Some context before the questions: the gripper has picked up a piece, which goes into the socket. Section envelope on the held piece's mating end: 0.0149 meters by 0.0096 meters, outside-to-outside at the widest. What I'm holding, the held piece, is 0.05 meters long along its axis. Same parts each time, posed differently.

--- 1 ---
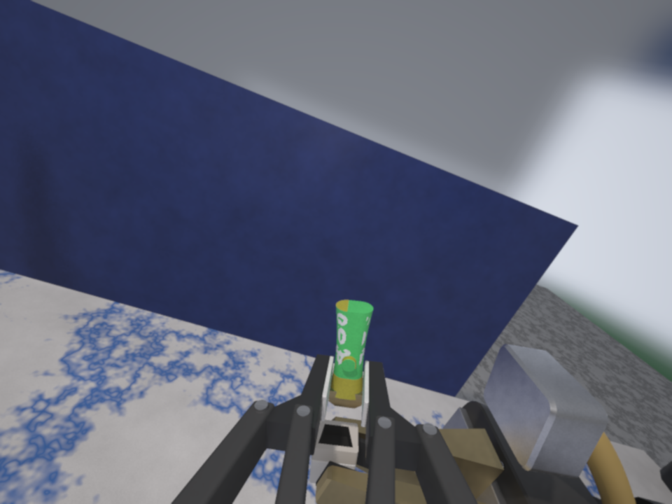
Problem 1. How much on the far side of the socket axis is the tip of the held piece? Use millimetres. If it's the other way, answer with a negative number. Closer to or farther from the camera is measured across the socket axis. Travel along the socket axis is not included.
2

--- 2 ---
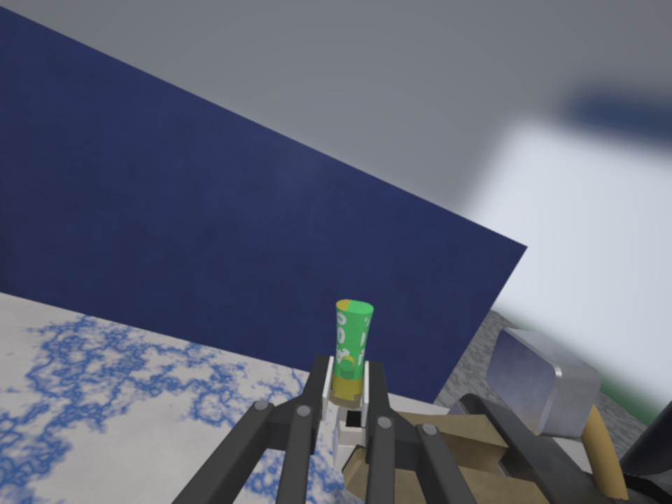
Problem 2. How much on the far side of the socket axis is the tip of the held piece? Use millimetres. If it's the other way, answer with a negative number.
-6

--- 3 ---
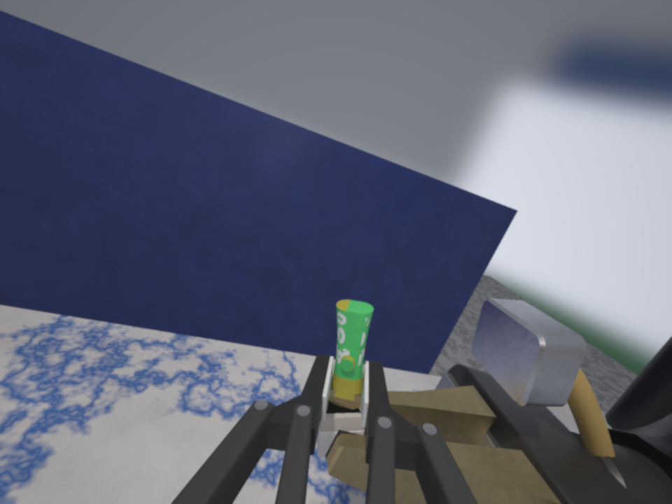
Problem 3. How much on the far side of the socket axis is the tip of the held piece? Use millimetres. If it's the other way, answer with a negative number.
-1

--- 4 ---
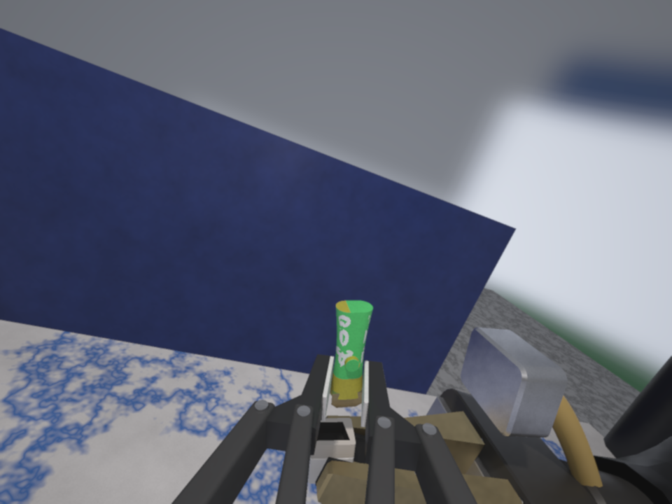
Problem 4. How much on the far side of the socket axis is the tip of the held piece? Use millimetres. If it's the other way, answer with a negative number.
-2

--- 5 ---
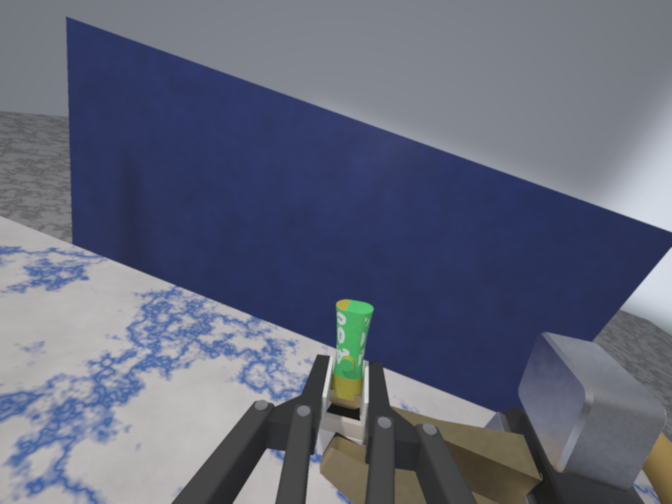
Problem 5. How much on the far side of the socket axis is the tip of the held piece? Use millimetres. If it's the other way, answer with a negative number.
0
